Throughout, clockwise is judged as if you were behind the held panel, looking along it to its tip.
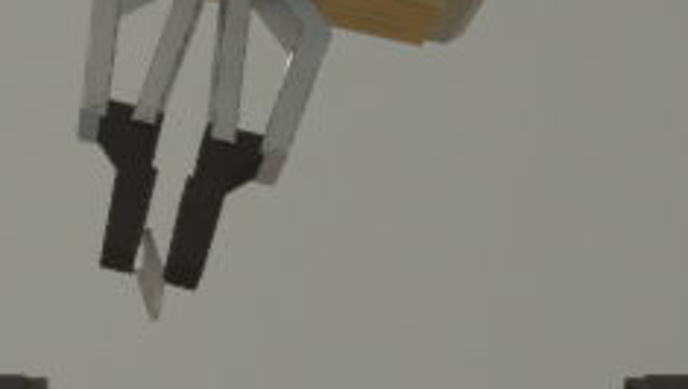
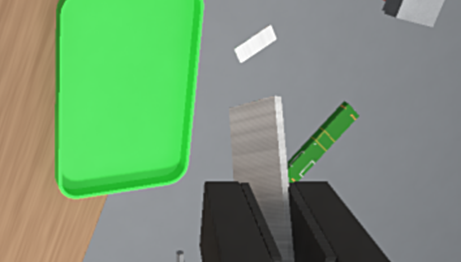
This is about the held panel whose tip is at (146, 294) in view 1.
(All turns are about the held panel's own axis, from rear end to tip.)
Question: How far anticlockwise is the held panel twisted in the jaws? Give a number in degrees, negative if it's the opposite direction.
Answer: -31
